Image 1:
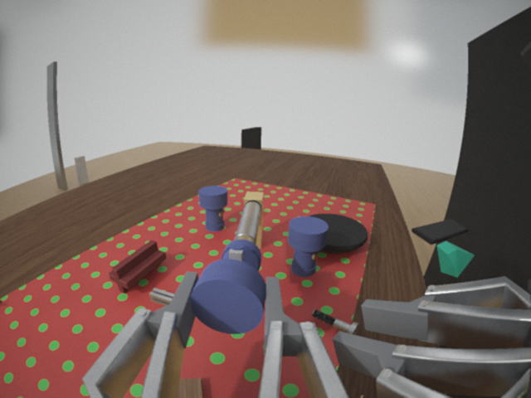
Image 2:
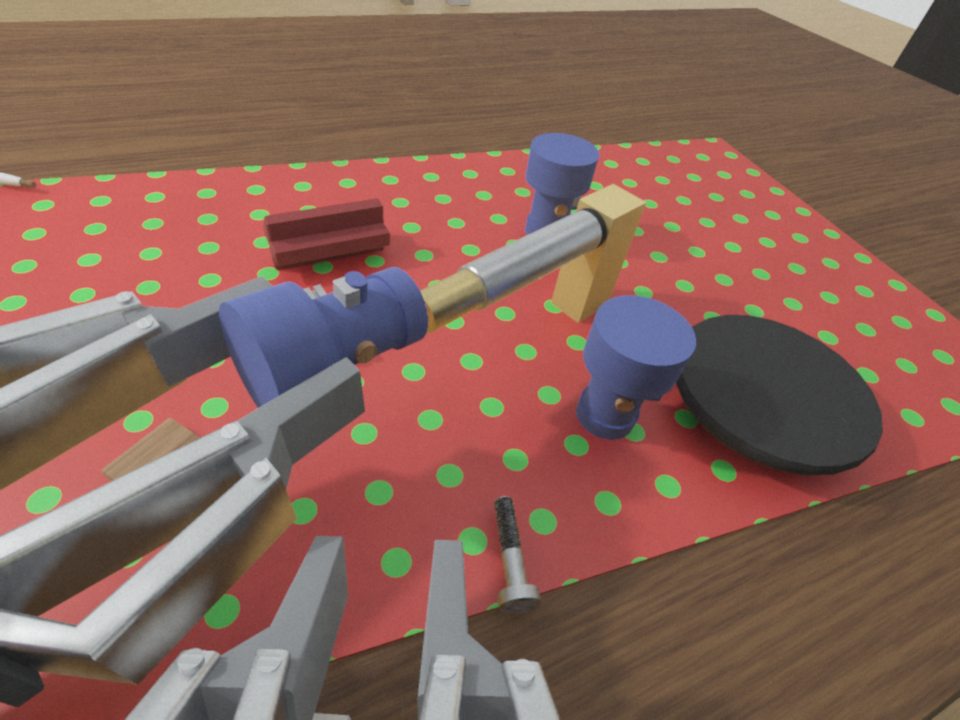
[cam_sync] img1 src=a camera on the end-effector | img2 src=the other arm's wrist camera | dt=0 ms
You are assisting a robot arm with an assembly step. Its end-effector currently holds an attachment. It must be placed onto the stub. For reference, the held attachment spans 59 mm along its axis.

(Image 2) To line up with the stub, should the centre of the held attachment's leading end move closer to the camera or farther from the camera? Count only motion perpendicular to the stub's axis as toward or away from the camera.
Farther

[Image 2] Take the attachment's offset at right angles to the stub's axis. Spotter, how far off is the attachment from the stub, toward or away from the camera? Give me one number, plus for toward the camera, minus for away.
+11.7 mm

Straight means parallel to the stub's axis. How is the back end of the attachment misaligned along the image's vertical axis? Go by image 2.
Tilted up

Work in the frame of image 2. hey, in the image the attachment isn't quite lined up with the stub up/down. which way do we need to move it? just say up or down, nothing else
down
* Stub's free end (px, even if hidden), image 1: (240, 261)
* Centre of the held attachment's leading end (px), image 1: (242, 256)
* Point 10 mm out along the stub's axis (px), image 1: (239, 268)
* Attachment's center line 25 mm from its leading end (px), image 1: (236, 275)
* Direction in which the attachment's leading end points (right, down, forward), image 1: [0.07, -0.31, 0.95]
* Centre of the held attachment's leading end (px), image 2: (405, 304)
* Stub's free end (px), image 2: (421, 314)
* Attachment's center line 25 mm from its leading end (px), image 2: (345, 328)
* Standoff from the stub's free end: 10.7 mm
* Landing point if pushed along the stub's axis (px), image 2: (427, 293)
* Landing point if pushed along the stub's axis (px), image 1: (244, 248)

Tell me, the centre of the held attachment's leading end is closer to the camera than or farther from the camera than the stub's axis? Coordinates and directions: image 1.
Closer

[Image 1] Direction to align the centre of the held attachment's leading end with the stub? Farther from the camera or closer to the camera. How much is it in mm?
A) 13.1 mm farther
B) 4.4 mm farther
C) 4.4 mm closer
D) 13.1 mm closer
A

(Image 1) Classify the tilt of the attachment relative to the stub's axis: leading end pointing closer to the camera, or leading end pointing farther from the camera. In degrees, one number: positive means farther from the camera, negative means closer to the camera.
3.0

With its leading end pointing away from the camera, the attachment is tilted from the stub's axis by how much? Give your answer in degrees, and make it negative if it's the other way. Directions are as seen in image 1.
3.0
